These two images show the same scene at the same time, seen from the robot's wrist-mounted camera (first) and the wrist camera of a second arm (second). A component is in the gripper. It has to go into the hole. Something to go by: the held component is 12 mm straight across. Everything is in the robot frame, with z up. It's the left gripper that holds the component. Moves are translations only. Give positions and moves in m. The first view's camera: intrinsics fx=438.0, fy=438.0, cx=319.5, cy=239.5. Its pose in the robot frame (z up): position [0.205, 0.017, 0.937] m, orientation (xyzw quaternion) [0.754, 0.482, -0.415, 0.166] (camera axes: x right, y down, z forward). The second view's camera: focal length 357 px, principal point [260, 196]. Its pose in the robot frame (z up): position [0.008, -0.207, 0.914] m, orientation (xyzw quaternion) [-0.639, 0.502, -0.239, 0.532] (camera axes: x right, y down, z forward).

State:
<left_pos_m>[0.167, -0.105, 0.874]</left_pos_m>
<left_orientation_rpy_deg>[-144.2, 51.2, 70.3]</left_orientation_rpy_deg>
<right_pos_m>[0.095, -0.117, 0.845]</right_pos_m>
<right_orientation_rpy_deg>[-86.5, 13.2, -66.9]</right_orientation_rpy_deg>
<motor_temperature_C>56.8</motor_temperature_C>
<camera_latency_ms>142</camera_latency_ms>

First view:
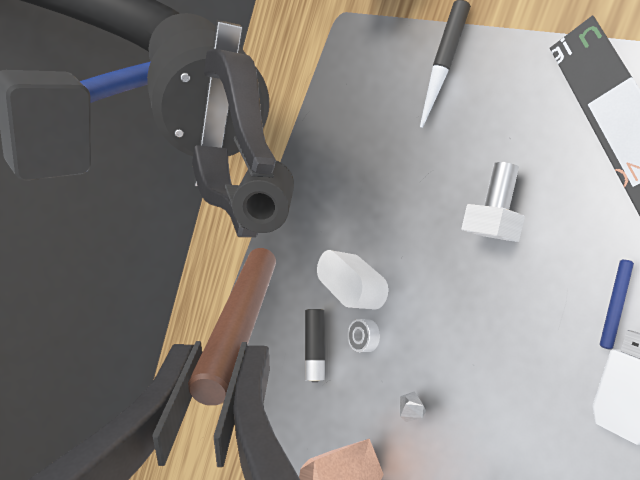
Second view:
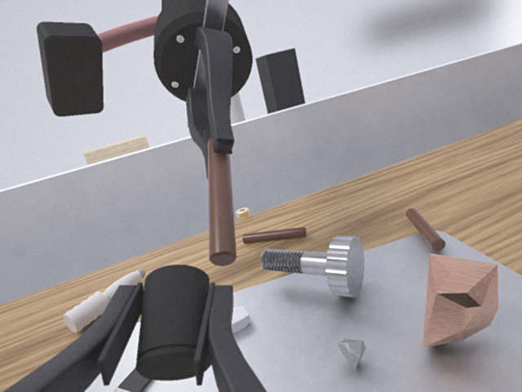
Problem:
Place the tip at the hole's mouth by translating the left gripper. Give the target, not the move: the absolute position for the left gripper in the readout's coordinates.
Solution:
[0.147, -0.096, 0.877]
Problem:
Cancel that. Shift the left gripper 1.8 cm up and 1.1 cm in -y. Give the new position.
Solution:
[0.167, -0.116, 0.892]
